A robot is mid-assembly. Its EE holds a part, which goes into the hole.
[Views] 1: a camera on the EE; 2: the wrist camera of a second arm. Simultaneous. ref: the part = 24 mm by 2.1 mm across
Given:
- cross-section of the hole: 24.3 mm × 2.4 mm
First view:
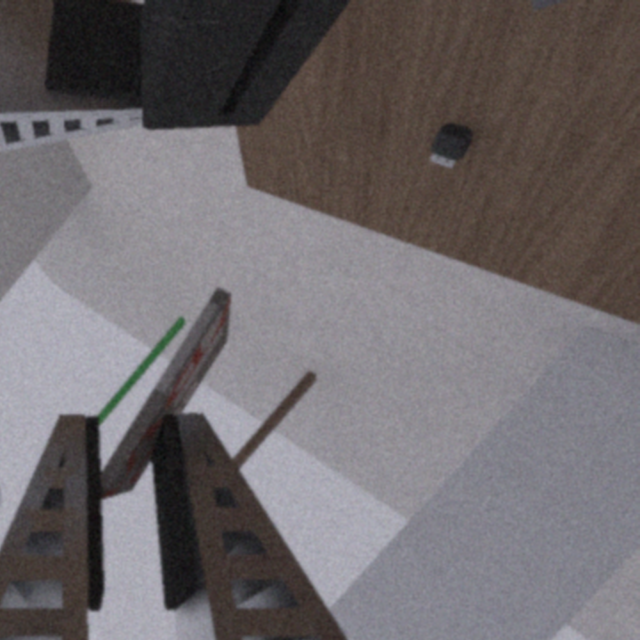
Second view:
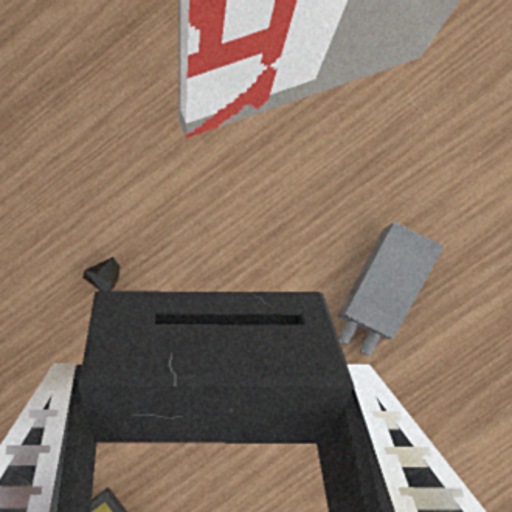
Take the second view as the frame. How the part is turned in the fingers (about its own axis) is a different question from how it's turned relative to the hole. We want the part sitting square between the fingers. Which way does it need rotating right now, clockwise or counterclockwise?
It needs rotating clockwise, by 18°.
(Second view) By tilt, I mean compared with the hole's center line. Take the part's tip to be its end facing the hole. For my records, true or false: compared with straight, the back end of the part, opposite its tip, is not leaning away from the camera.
True
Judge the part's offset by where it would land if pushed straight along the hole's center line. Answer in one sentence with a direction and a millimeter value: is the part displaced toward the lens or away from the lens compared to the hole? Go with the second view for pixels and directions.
It is displaced 2.4 mm toward the lens.
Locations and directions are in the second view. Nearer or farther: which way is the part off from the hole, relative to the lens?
Nearer
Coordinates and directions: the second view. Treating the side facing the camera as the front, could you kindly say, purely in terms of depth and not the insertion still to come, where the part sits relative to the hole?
In front of it
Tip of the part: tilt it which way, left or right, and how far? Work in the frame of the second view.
6° to the right
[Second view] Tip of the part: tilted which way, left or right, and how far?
6° to the left
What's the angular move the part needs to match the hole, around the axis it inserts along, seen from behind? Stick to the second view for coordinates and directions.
19 degrees clockwise
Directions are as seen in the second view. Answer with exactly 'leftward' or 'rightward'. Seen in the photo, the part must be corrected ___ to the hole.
leftward
